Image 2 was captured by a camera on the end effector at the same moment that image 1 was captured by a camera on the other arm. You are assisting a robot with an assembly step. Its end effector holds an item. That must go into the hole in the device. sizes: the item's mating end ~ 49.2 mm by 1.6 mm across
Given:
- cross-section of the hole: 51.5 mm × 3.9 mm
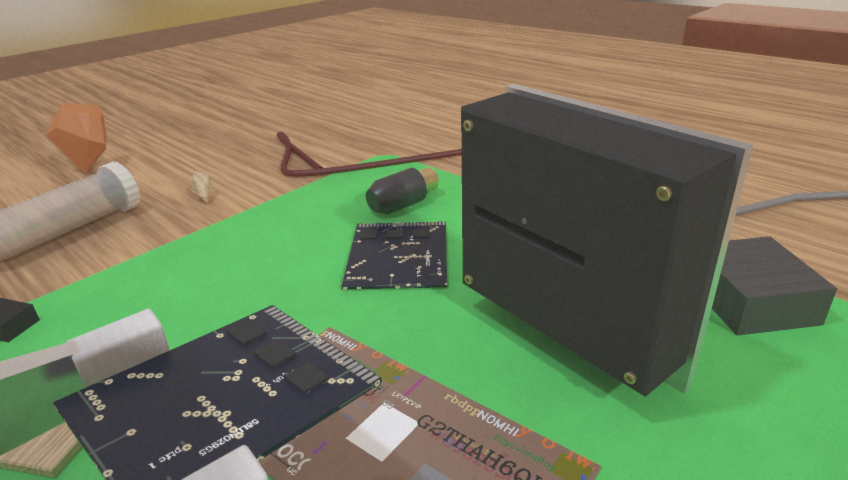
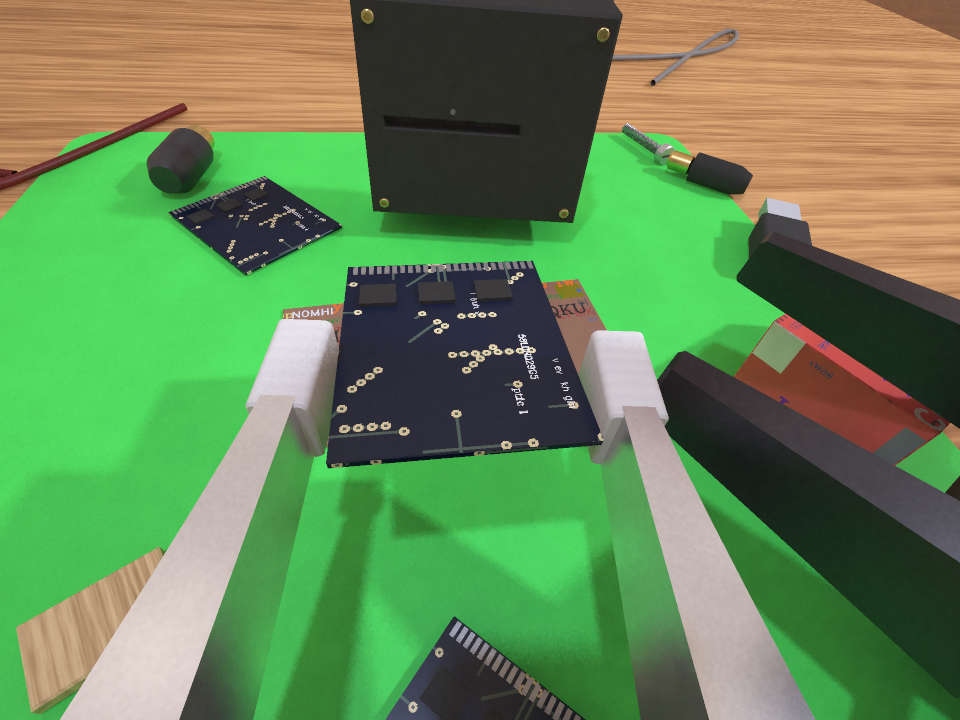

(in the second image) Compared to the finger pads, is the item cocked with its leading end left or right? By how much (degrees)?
Left, 8 degrees
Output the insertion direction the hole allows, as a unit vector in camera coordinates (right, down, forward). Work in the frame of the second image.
[0.00, -0.75, 0.66]
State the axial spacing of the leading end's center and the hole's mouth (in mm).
83.2 mm
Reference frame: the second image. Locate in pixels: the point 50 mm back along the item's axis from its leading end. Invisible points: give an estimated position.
(463, 406)
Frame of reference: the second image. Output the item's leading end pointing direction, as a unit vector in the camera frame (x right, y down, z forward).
[-0.13, -0.68, 0.72]
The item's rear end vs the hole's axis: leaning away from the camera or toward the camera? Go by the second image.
Toward
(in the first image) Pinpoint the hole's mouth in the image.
(523, 234)
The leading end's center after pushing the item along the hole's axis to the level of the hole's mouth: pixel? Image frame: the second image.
(454, 130)
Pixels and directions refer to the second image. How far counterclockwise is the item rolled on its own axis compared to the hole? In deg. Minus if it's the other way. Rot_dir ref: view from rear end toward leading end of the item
1
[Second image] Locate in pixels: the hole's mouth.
(452, 126)
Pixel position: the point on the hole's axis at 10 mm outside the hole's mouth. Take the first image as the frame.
(504, 243)
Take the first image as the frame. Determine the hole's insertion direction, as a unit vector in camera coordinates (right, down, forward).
[0.78, -0.35, 0.53]
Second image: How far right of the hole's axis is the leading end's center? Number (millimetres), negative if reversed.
0.7
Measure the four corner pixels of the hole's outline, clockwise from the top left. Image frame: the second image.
(383, 116), (520, 126), (519, 136), (384, 127)
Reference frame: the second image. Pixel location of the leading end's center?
(442, 266)
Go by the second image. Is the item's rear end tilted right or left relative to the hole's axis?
Right
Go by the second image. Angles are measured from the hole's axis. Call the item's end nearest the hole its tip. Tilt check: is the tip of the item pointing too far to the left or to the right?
left
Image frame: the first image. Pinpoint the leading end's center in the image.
(322, 340)
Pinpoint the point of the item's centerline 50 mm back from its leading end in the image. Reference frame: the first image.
(145, 432)
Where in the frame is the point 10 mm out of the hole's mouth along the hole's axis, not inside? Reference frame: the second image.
(451, 138)
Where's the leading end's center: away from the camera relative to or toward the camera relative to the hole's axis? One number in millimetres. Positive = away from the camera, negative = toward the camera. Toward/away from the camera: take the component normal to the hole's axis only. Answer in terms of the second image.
1.5
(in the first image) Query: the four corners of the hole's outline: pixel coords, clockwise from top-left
(474, 205), (583, 257), (582, 267), (474, 214)
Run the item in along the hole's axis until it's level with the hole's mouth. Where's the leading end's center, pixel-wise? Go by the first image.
(524, 238)
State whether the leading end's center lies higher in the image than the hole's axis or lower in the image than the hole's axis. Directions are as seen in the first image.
Lower
